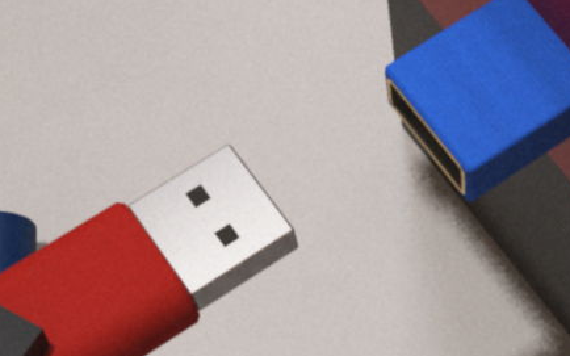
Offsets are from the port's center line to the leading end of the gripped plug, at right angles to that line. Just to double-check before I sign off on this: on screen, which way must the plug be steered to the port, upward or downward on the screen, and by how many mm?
Downward, 4 mm

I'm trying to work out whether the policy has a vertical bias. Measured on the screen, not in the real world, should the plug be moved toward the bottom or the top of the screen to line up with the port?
Bottom

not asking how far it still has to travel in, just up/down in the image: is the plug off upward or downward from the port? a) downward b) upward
b

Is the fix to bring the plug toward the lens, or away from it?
Toward the lens, 4 mm.
